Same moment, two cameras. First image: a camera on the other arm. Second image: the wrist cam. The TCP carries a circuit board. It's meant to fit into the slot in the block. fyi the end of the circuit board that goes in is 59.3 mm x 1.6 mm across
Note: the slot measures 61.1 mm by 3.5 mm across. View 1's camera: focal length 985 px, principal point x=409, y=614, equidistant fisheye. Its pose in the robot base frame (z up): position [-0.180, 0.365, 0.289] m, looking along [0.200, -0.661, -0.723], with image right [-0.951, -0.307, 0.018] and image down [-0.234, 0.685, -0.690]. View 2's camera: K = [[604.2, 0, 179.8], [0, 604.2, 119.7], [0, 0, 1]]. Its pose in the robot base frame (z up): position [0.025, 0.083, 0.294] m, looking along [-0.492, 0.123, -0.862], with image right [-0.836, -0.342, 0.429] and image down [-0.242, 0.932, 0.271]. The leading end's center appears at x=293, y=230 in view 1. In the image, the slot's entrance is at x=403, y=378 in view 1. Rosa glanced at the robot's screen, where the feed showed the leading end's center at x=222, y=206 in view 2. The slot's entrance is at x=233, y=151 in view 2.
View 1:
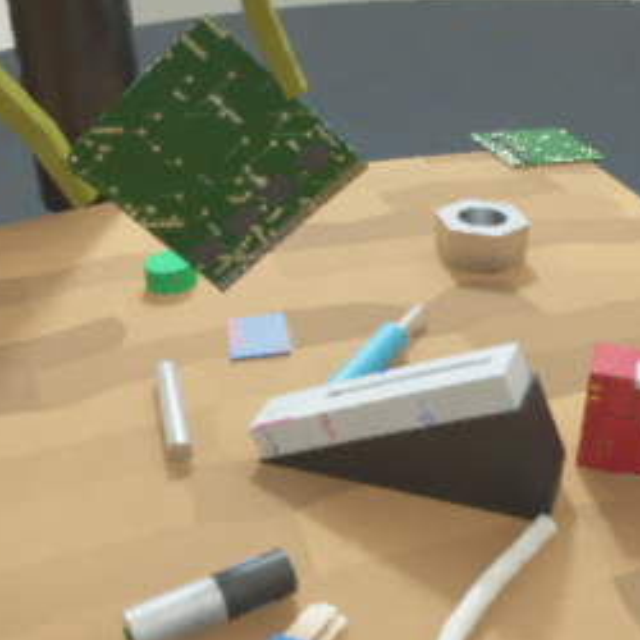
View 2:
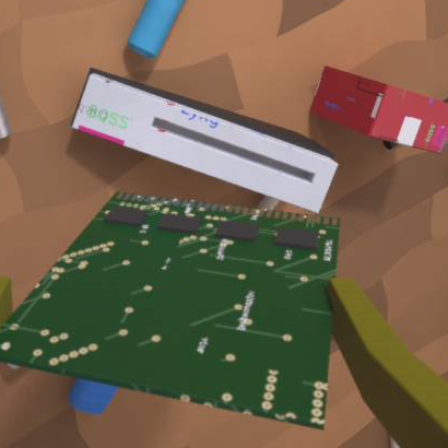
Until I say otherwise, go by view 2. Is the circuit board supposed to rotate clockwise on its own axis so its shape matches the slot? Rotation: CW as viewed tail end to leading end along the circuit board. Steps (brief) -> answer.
Across its leading end, its midline runs from x=119, y=194 to x=336, y=220
Matched to the slot, that would run from x=123, y=162 to x=326, y=252
So it's rolled about 19° counterclockwise
=> yes
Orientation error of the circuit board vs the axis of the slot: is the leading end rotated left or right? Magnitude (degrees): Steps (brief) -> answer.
Leading end at x=222, y=206
50 mm back along its center line: x=165, y=330
If it were straight, that would be at x=252, y=286
The difference has a component of 85.0 px left
At about 5.48 px/mm, that's 85.0 / 5.48 = 15.5 mm
Its tail end leans asin(15.5 / 50) = 18° that way, so its leading end points right
=> right, 18 degrees
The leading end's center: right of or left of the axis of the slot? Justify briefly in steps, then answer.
Leading end at x=222, y=206, slot at x=233, y=151
Gap along the axis ≈ 58.6 mm
Pushed straight in, it lands at x=205, y=159
Its miss has a component of 28.4 px left
Scale that way ≈ 2.8 px/mm
Offset = 28.4 / 2.8 = 10.1 mm
=> left
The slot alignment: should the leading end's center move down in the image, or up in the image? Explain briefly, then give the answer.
Leading end at x=222, y=206, slot at x=233, y=151
Gap along the axis ≈ 58.6 mm
Pushed straight in, it lands at x=205, y=159
Its miss has a component of 8.5 px down in the image
Scale that way ≈ 2.76 px/mm
Offset = 8.5 / 2.76 = 3.1 mm
=> up
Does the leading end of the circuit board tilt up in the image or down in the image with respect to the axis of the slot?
up
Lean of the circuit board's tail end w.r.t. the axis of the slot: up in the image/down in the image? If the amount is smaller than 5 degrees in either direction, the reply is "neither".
down
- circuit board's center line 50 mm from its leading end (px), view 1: x=168, y=121
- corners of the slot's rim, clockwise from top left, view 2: x=154, y=117, x=314, y=174, x=311, y=183, x=151, y=127
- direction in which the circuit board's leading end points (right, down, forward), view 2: [0.28, -0.33, 0.90]
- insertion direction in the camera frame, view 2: [-0.04, -0.14, 0.99]
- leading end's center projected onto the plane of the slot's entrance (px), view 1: x=373, y=393
